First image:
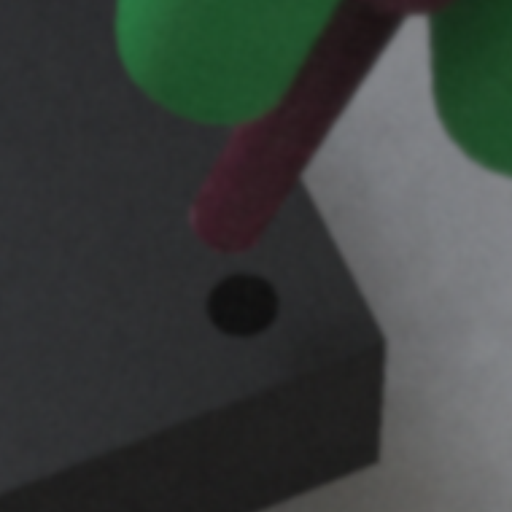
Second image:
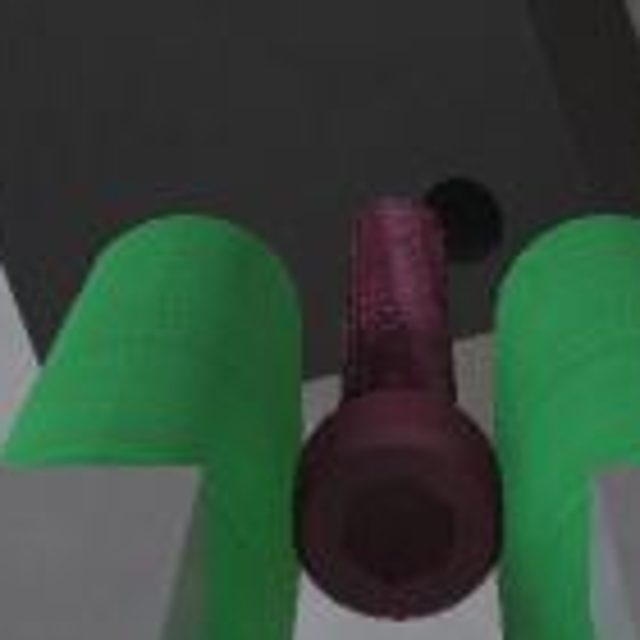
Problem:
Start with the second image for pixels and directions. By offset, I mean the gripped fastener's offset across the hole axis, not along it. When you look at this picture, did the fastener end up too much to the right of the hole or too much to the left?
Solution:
left

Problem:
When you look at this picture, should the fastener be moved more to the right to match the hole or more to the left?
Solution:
right

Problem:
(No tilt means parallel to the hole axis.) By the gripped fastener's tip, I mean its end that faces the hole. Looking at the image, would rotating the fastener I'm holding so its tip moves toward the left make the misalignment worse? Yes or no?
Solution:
Yes

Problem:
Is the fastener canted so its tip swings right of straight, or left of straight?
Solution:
Left

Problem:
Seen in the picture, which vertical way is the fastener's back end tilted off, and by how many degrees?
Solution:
Down, 4°

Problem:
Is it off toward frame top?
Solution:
Yes
